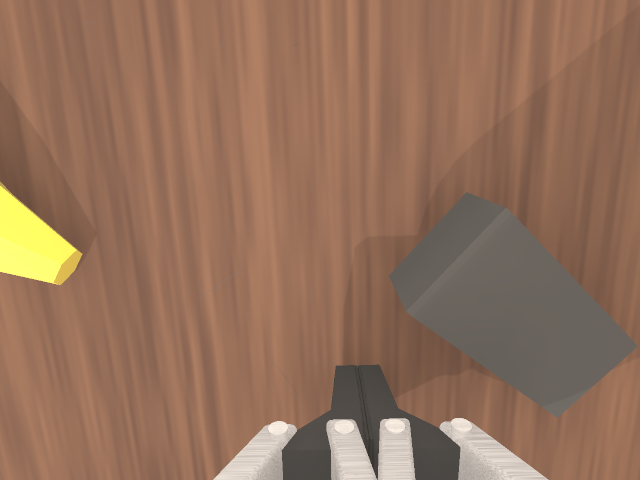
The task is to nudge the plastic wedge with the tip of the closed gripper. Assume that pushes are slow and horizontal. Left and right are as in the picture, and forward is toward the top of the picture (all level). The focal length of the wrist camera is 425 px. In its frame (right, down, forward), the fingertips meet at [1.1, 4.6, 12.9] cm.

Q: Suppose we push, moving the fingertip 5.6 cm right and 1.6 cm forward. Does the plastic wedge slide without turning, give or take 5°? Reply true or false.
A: false
